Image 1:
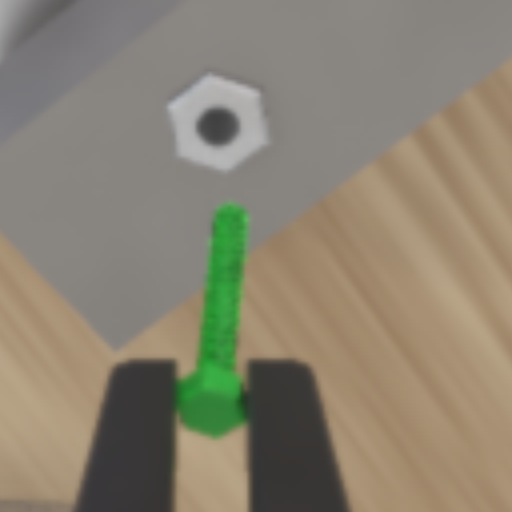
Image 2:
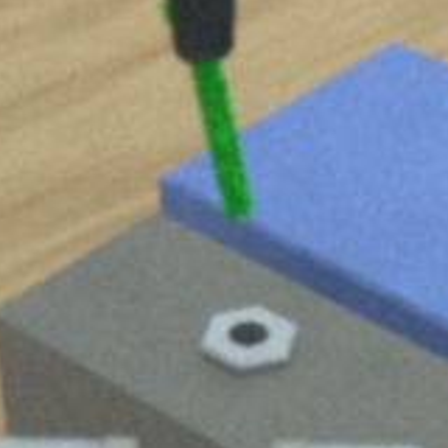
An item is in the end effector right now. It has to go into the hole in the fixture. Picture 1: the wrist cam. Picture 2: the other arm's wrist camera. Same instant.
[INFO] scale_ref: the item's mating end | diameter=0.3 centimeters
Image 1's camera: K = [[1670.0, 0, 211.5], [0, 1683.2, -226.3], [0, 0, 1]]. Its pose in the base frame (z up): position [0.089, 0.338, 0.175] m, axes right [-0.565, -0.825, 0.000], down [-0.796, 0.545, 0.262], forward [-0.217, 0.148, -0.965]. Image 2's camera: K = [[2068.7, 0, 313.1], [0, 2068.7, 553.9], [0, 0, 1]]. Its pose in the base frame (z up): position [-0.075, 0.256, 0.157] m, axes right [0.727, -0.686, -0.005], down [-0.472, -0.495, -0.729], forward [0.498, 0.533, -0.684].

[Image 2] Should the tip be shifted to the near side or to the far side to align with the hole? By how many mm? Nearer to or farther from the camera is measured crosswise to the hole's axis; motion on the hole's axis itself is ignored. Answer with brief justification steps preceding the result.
Image 2: tip at x=238, y=211, hole at x=248, y=333
Image 1: tip at x=231, y=216, hole at x=218, y=126
Let g be the gap along the axis, d the offset away from image 2's camera, and s the offset to the right in image 2
s ≈ -0.5 mm
In image 2 it looks 11.1 mm out along the axis: 0.8 g + 0.6 d = 11.1
In image 1 it looks 1.1 mm across the axis (right is positive): -0.99 d + 0.12 s = 1.1
Solving: g = 14.8 mm, d = -1.2 mm
=> Far side, 1.2 mm
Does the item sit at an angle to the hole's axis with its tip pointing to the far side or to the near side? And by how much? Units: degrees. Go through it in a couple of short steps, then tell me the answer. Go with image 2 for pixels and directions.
If it were straight, the item would be seen about 56° from end-on
It's seen about 60° from end-on
Its tail end leans 60 - 56 = 4° to the far side, so its tip points to the near side
=> Near side, 4 deg
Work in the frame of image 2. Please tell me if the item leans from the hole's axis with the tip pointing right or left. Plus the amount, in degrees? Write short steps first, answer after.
Tip at x=238, y=211
10 mm back along its center line: x=216, y=114
If it were straight, that would be at x=235, y=116
The difference has a component of 18.4 px left
At about 11.36 px/mm, that's 18.4 / 11.36 = 1.6 mm
Its tail end leans asin(1.6 / 10) = 9° that way, so its tip points right
=> Right, 9 deg
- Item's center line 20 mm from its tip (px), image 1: x=212, y=396
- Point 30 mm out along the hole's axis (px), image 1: x=219, y=315
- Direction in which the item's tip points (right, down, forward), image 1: [0.08, -0.41, 0.91]
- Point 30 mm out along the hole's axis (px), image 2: x=239, y=56
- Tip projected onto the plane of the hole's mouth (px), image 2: x=243, y=341
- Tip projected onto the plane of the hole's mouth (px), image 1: x=229, y=133
